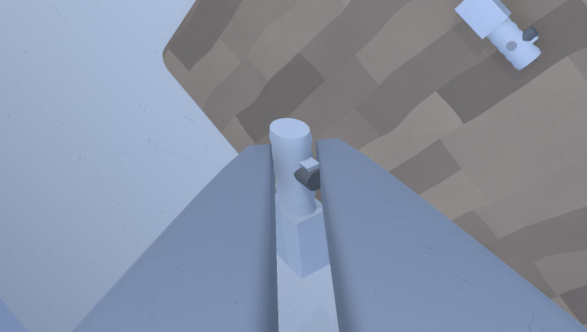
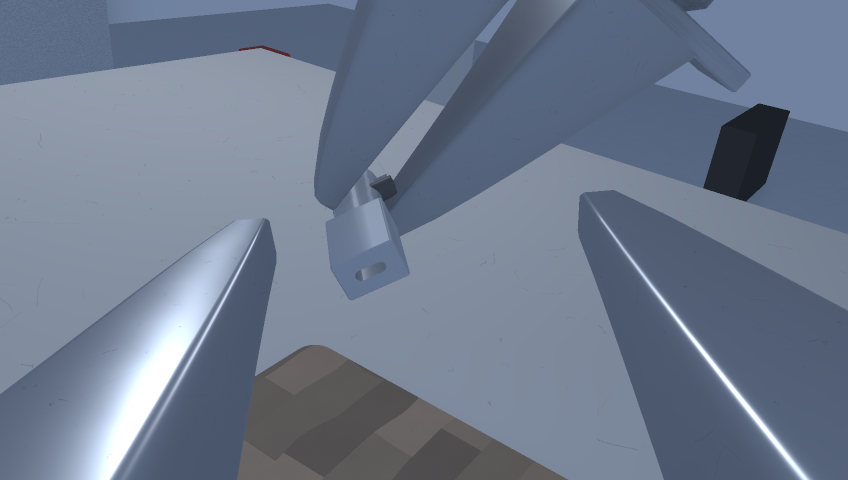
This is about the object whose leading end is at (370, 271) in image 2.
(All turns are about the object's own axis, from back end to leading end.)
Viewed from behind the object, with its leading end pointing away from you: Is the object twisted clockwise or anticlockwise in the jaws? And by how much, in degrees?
30° anticlockwise

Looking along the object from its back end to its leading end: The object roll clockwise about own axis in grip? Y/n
no

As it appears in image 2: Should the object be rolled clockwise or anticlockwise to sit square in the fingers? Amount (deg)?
30° anticlockwise

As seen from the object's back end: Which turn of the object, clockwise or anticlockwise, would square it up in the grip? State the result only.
clockwise
